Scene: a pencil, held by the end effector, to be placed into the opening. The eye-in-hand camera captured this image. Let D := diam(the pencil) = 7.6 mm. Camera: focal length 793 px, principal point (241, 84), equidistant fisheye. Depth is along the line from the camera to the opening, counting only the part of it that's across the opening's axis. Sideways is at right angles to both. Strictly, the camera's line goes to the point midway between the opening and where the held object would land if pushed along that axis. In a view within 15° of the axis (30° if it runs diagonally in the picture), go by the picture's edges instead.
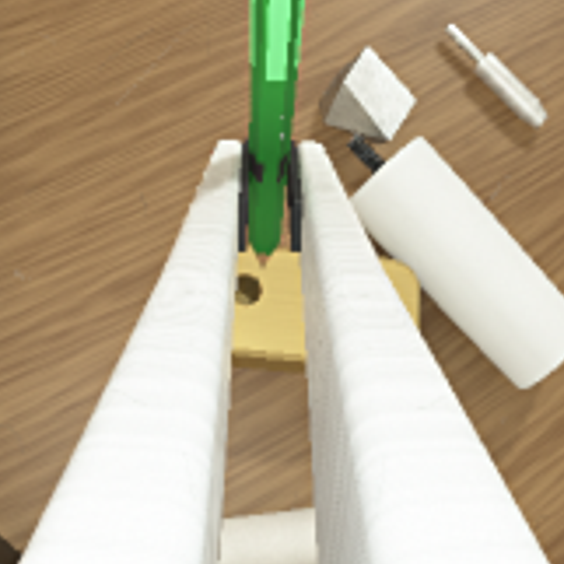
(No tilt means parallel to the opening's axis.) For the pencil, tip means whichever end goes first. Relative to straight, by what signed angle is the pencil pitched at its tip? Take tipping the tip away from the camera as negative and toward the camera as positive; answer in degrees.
+2°
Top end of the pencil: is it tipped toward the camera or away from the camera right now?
away
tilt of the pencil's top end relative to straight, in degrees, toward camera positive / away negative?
-2°
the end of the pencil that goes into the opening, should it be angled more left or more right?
left
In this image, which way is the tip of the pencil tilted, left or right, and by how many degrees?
Right, 8 degrees
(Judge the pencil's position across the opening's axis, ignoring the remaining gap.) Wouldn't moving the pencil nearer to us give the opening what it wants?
Yes
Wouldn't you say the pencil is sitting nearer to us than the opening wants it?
No
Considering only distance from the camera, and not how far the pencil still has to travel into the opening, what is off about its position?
It is too far from the camera
